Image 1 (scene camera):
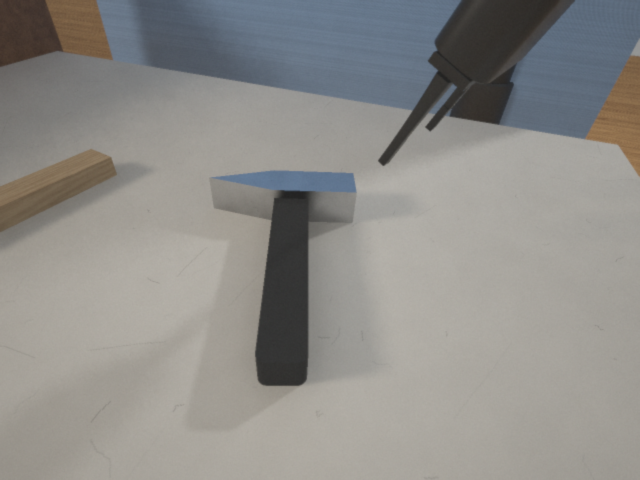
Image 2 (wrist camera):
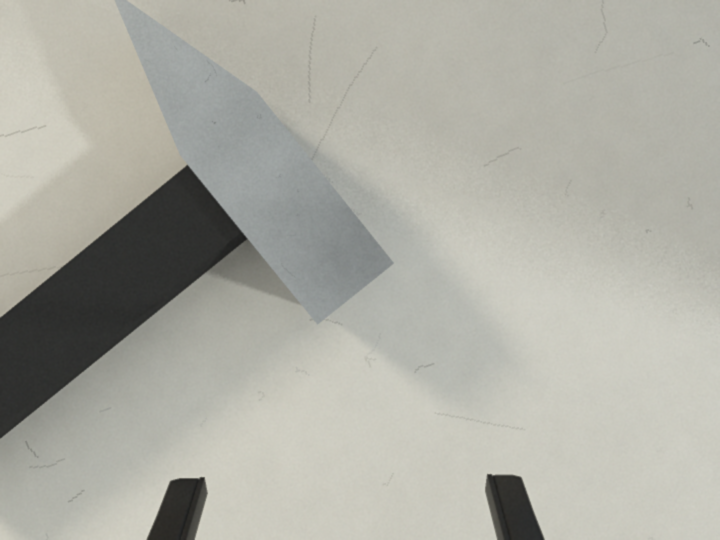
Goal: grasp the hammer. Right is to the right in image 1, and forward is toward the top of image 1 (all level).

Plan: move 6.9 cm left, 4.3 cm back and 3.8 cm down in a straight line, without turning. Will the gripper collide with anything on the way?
No
